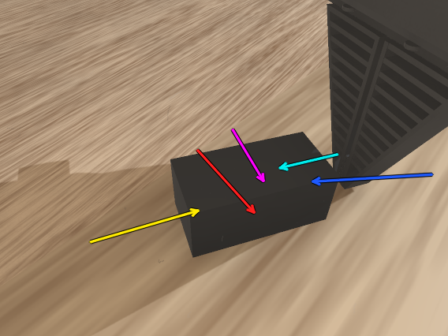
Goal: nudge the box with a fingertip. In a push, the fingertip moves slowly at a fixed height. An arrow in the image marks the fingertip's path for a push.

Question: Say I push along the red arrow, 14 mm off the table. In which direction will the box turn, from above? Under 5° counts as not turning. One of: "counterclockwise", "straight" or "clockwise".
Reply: counterclockwise
